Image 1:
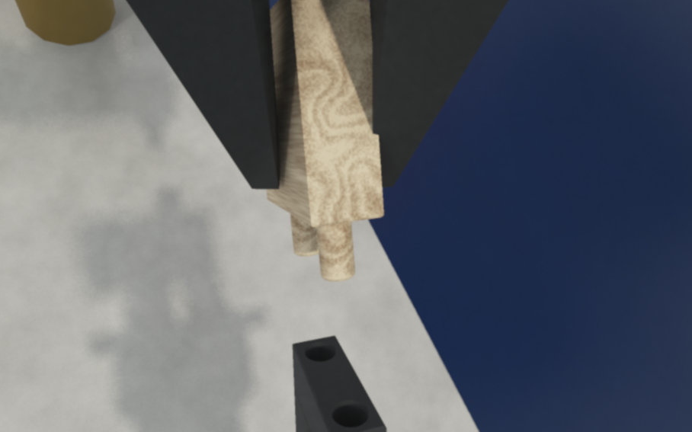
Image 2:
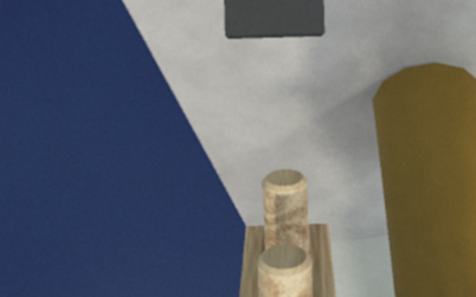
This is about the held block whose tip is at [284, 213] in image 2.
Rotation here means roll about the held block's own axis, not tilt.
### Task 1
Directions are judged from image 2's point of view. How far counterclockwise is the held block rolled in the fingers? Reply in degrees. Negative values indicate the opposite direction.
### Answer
-17.4
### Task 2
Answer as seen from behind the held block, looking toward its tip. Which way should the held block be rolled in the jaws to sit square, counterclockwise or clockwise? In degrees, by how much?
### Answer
17.4° clockwise
